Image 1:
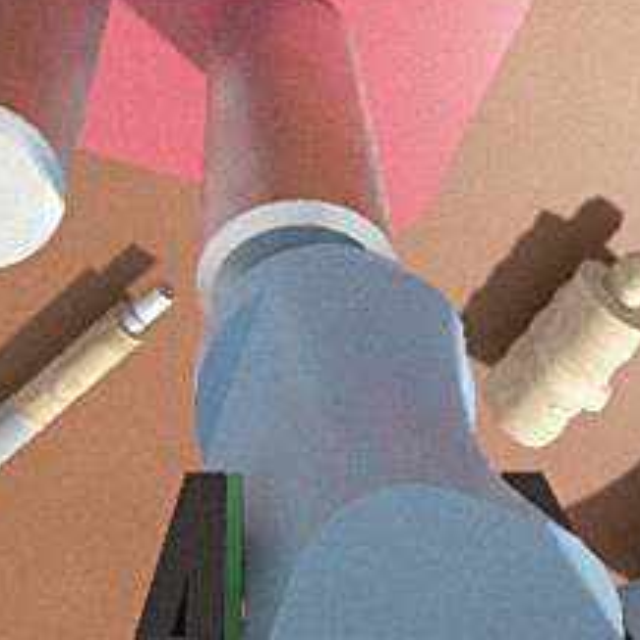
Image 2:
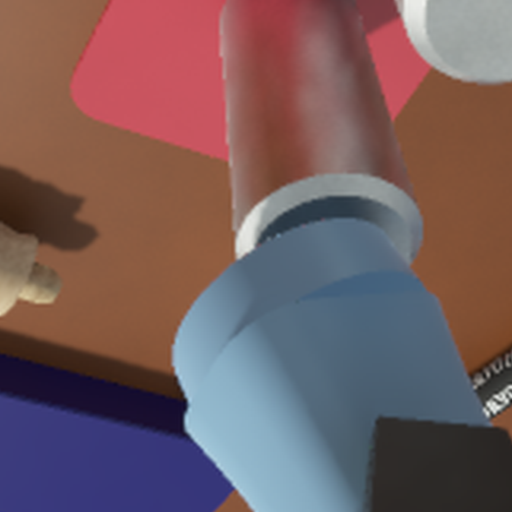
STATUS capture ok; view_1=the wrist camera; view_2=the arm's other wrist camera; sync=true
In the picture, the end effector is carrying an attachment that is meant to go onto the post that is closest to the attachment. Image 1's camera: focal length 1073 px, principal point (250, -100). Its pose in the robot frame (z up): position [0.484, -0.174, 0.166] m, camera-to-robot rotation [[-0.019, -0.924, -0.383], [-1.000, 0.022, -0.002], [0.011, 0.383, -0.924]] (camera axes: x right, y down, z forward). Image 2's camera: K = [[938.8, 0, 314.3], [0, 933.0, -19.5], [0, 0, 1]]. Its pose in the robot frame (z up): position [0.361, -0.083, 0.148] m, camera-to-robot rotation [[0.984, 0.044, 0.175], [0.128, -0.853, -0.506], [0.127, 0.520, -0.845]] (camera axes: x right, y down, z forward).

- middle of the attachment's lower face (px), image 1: (326, 372)
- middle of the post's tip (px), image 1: (299, 294)
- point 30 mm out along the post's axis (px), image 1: (314, 513)
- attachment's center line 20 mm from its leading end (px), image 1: (347, 461)
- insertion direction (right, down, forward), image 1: [-0.01, -0.38, 0.92]
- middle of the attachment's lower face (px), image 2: (287, 307)
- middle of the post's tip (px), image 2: (332, 254)
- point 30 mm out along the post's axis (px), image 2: (372, 466)
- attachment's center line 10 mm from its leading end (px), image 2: (324, 371)
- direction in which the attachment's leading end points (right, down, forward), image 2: [-0.47, -0.53, 0.70]
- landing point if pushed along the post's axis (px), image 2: (282, 270)
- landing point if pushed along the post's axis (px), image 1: (322, 333)
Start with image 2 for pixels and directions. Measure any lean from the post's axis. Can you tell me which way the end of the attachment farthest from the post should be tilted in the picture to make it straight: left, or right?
Left
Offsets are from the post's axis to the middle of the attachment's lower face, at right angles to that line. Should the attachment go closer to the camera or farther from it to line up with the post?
Closer
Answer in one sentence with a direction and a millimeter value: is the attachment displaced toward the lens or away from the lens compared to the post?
It is displaced 1 mm away from the lens.
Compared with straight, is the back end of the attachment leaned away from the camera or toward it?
Away from the camera
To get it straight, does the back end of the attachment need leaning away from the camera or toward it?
Toward the camera
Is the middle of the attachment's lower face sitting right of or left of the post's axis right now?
left
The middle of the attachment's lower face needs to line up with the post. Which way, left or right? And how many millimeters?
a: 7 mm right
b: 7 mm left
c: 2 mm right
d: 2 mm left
a
